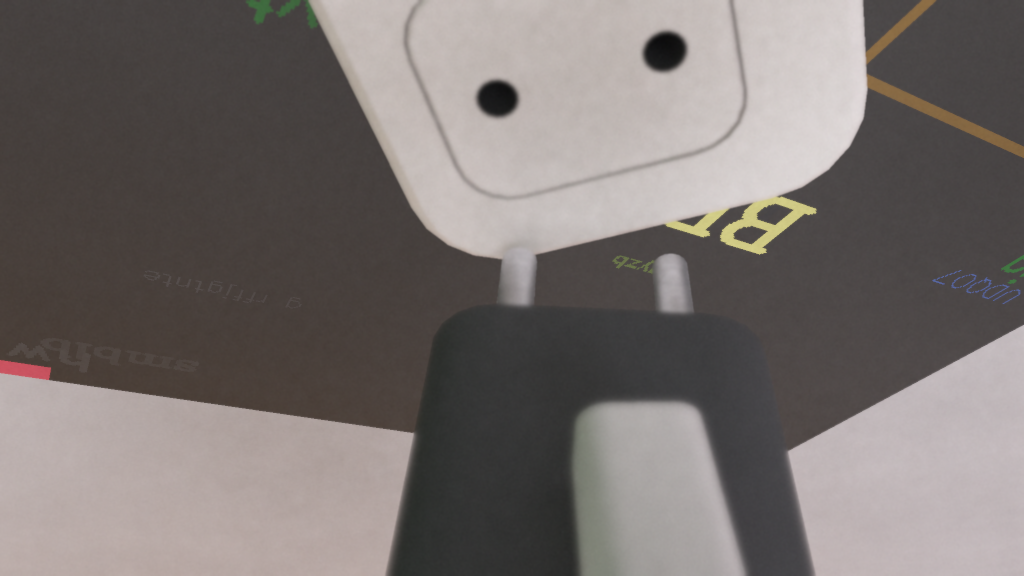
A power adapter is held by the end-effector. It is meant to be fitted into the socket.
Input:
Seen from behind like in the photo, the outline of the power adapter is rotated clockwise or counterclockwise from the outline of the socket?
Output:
clockwise

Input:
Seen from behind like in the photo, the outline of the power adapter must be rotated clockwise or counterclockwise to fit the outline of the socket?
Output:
counterclockwise

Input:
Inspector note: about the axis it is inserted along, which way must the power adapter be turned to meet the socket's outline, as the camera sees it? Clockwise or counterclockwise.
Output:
counterclockwise

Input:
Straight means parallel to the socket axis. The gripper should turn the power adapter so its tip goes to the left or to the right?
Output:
So the tip goes to the left.

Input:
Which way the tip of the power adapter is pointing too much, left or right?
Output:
It points too much to the right.

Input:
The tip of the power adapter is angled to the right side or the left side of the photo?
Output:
It is angled to the right side.

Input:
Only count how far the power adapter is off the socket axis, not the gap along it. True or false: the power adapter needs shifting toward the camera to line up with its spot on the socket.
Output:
True

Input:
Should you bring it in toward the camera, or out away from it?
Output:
In toward the camera
